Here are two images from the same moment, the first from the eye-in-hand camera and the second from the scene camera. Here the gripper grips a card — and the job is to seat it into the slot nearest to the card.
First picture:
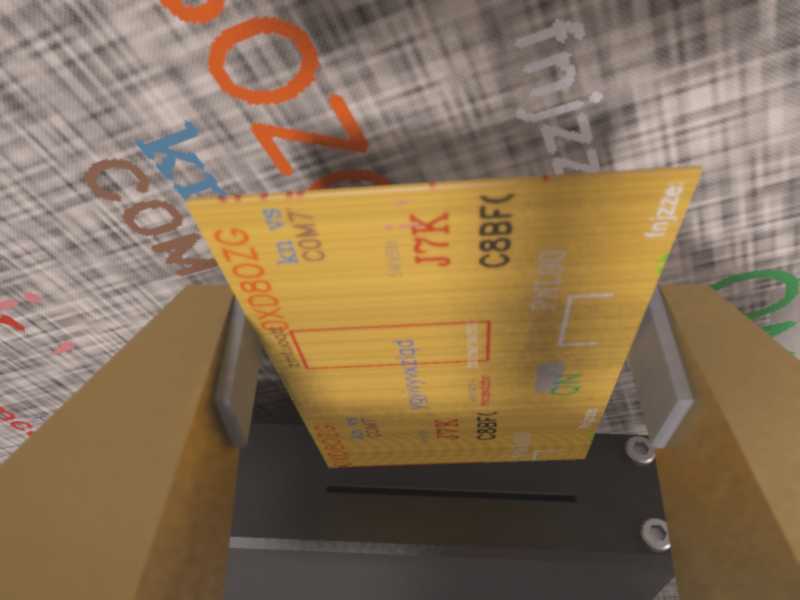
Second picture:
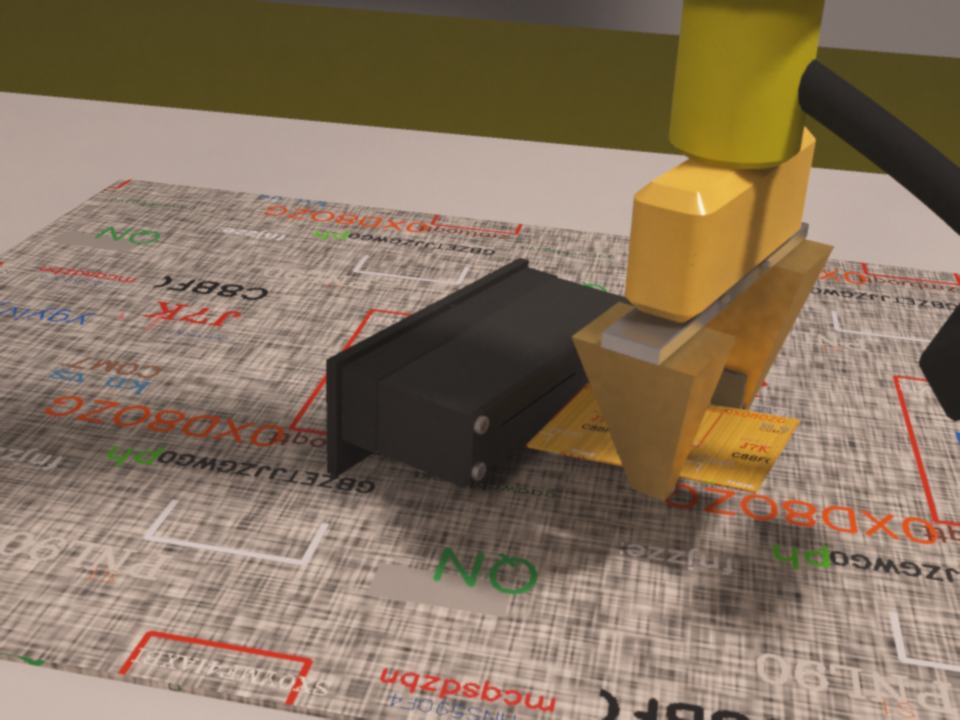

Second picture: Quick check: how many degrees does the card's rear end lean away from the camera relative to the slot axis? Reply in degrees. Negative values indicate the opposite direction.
0
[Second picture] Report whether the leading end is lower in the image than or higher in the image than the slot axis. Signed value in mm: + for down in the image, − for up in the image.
3
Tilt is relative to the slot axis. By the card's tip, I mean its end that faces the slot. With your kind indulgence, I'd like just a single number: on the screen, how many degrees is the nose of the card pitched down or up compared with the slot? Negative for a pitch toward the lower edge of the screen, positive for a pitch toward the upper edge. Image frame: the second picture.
-9°
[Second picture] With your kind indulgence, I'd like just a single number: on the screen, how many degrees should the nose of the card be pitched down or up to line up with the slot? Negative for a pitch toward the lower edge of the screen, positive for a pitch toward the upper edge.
+9°
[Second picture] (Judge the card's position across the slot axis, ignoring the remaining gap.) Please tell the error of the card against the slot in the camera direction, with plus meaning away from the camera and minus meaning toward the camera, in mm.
+1 mm
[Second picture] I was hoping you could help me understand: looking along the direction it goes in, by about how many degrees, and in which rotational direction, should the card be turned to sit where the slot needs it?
2° clockwise
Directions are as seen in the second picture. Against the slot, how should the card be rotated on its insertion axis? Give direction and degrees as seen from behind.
Clockwise 2°
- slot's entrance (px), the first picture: [450, 492]
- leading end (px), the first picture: [455, 461]
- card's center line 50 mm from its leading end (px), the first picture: [447, 348]
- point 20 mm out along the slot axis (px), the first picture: [455, 450]
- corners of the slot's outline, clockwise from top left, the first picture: [331, 485], [570, 494], [571, 500], [330, 491]
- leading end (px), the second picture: [557, 413]
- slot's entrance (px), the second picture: [540, 398]
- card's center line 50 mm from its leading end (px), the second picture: [681, 436]
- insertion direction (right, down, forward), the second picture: [-0.83, -0.29, 0.48]
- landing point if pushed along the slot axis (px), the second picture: [539, 406]
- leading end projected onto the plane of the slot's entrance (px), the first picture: [452, 479]
